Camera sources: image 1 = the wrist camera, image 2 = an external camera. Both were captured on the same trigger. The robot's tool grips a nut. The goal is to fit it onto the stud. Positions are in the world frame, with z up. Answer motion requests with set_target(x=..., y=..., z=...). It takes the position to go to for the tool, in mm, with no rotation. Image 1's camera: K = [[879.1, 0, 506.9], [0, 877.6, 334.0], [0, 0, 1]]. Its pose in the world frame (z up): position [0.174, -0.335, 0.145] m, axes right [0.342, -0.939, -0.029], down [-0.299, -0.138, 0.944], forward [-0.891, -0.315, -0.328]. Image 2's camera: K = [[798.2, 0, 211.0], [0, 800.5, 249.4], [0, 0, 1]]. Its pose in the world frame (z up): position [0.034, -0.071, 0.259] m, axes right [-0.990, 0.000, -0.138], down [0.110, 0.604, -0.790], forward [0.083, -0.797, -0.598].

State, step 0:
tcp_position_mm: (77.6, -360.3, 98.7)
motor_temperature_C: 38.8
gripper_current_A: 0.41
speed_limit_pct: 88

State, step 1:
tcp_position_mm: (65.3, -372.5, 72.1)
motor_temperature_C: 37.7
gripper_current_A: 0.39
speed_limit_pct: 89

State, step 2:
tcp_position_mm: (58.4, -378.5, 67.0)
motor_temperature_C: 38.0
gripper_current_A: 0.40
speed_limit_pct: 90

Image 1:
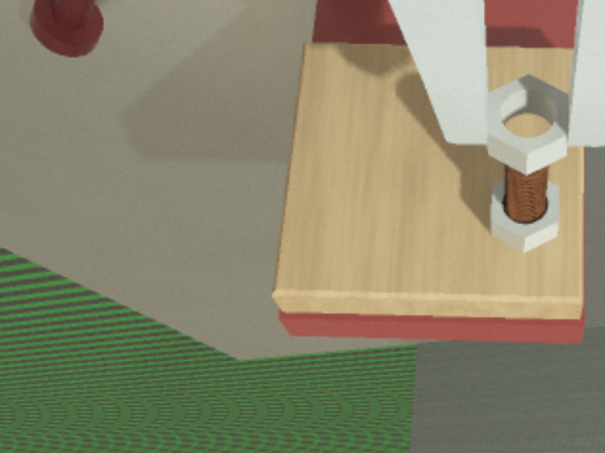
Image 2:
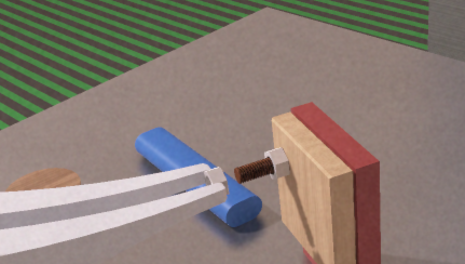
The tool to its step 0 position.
set_target(x=77.6, y=-360.3, z=98.7)
